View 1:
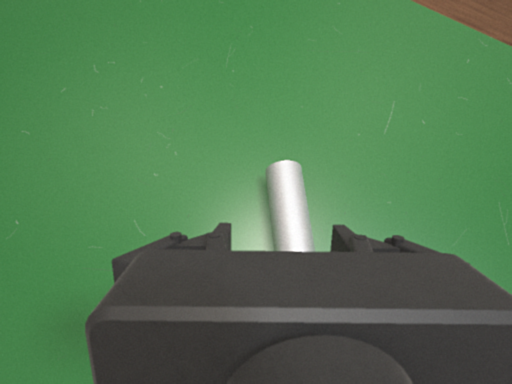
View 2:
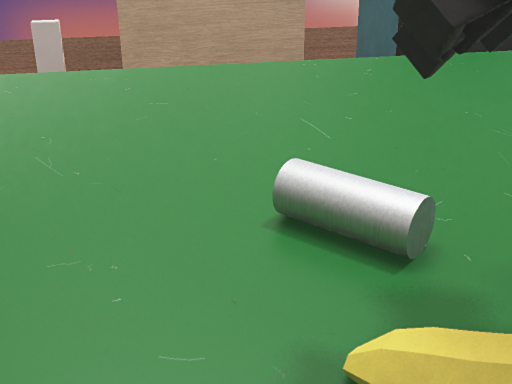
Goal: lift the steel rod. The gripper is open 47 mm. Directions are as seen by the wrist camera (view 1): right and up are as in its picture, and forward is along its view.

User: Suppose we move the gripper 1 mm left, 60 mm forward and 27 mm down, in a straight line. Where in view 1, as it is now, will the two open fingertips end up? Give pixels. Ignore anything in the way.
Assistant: (237, 267) and (306, 268)

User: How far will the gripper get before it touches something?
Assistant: All the way

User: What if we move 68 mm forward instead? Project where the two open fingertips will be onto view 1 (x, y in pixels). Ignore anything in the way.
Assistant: (239, 226) and (306, 227)

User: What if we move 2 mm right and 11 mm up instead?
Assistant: (236, 218) and (336, 220)

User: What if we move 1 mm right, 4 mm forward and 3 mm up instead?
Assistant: (234, 234) and (331, 236)

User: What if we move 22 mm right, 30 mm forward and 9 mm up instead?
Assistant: (274, 217) and (356, 219)

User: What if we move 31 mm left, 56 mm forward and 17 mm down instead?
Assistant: (191, 253) and (262, 254)

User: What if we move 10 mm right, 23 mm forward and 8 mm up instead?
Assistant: (252, 220) and (337, 222)

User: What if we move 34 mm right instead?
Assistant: (303, 242) and (402, 244)

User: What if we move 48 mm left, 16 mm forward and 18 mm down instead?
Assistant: (143, 271) and (232, 272)
